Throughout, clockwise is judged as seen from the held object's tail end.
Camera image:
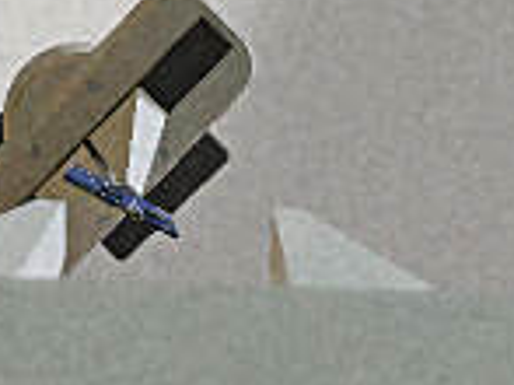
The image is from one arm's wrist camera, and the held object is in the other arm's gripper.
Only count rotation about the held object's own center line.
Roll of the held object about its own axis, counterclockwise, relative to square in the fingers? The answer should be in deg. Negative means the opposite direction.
-16
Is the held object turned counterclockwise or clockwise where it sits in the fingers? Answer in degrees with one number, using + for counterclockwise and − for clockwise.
-16
